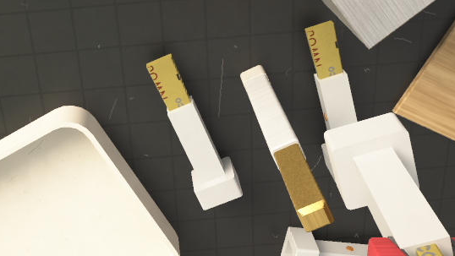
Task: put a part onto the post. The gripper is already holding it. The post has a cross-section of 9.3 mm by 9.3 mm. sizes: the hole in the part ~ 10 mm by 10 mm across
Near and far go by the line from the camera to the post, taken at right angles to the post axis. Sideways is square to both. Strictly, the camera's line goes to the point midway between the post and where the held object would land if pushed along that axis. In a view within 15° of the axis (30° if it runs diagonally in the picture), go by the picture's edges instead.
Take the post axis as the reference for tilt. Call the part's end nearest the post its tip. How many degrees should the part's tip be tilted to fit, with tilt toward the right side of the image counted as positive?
-2.6°
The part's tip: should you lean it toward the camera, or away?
toward
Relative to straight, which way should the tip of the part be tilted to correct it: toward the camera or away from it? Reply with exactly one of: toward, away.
toward
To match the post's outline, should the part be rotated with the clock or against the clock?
against
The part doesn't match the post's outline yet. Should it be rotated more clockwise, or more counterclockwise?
It should be rotated more counterclockwise.
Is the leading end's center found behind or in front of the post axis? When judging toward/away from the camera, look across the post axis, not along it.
in front
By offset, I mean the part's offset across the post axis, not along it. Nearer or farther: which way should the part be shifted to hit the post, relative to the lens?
Farther
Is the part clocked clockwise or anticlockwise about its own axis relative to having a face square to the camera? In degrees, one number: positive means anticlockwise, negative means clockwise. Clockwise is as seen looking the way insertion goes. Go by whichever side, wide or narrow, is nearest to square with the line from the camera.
-13.4
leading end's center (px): [365, 151]
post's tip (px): [316, 219]
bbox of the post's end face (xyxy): [301, 206, 331, 232]
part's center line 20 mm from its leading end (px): [386, 188]
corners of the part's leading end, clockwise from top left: [322, 131], [394, 110], [406, 170], [337, 189]
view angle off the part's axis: 32.3°
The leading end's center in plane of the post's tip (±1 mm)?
yes
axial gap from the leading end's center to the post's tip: 0.9 mm
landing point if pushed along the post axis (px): [364, 149]
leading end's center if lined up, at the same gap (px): [317, 221]
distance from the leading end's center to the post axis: 26.1 mm
